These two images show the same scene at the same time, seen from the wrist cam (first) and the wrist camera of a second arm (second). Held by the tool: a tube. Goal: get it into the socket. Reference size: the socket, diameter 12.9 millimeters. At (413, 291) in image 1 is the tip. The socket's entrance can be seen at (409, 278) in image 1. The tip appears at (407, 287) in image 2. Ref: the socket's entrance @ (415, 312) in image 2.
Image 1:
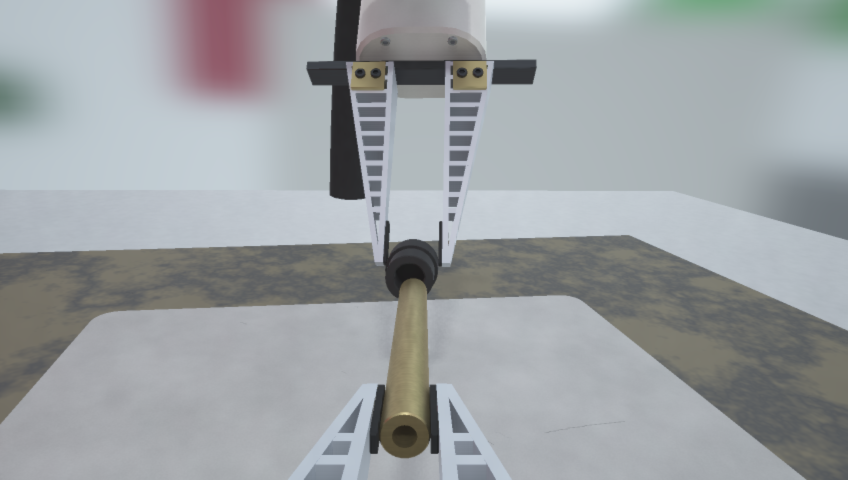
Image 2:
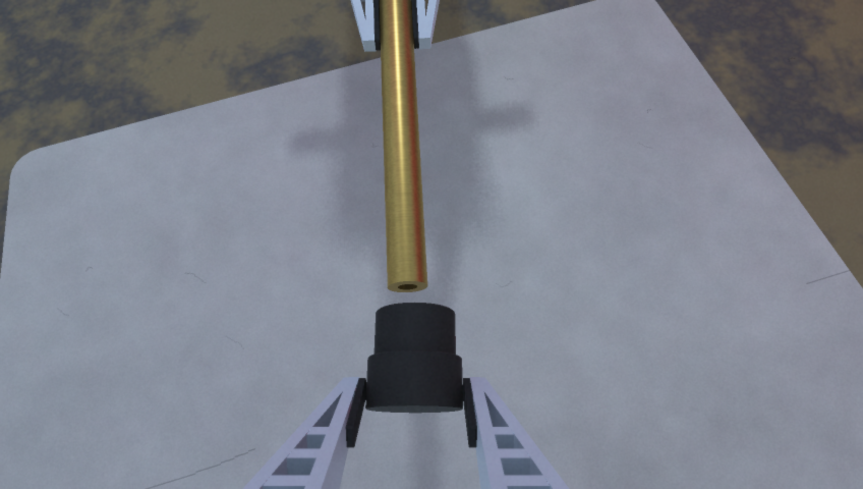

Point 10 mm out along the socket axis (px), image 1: (407, 286)
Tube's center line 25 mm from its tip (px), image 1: (412, 312)
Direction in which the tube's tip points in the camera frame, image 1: [0.00, -0.21, 0.98]
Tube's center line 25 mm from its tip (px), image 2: (404, 203)
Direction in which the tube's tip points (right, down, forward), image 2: [0.06, 0.93, -0.35]
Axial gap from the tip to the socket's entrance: 0.78 cm
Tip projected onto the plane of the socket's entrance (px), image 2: (407, 315)
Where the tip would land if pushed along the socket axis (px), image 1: (414, 285)
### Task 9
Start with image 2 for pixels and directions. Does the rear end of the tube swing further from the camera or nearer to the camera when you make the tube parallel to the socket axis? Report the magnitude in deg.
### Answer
1° further
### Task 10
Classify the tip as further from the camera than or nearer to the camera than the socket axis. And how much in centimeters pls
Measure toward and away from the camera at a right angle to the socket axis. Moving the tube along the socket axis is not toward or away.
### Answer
0.29 cm further
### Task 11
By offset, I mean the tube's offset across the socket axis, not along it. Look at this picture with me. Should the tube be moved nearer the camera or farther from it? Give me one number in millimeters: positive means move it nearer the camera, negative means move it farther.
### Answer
+2.9 mm
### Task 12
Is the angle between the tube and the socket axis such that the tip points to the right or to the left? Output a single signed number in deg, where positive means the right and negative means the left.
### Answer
3
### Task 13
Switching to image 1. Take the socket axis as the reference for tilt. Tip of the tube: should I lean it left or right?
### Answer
Right.
